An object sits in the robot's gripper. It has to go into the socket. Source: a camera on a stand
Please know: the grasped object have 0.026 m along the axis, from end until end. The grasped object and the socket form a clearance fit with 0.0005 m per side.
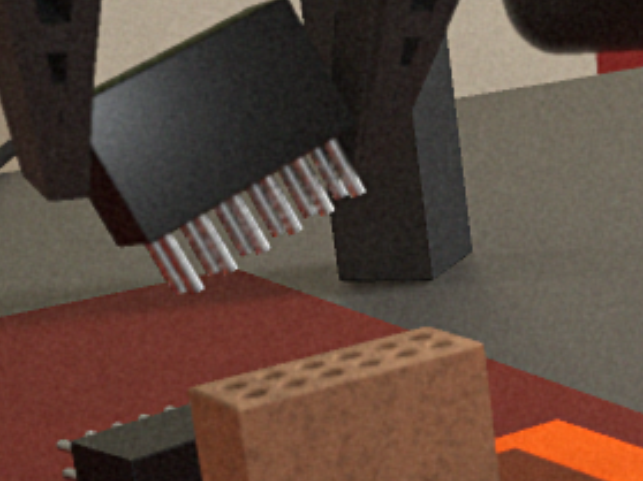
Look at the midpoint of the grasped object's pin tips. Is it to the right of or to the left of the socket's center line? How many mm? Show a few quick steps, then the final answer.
Leading end at x=271, y=242, socket at x=338, y=364
Gap along the axis ≈ 11.6 mm
Pushed straight in, it lands at x=284, y=328
Its miss has a component of 48.4 px to the left
Scale that way ≈ 8.2 px/mm
Offset = 48.4 / 8.2 = 5.9 mm
Answer: left, 5.9 mm
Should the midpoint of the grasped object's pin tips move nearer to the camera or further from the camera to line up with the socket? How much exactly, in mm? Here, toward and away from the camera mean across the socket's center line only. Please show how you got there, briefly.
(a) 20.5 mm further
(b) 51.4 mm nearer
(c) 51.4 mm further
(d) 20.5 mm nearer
Leading end at x=271, y=242, socket at x=338, y=364
Gap along the axis ≈ 11.6 mm
Pushed straight in, it lands at x=284, y=328
Its miss has a component of 41.8 px further from the camera
Scale that way ≈ 2.04 px/mm
Offset = 41.8 / 2.04 = 20.5 mm
Answer: d
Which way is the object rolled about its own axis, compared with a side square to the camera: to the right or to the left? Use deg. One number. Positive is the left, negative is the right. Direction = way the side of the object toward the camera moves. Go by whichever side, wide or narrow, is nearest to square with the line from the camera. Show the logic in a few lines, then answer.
Across its leading end, its midline runs from x=189, y=291 to x=349, y=195
Square to the camera, that would run from x=181, y=288 to x=360, y=196
So it's rolled about 22° to the right
Answer: -22
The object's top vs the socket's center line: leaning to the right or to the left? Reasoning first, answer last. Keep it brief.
Leading end at x=271, y=242
20 mm back along its center line: x=191, y=101
If it were straight, that would be at x=248, y=86
The difference has a component of 58.6 px to the left
At about 8.32 px/mm, that's 58.6 / 8.32 = 7.0 mm
Its top leans asin(7.0 / 20) = 20° that way, so its leading end points to the right
Answer: left
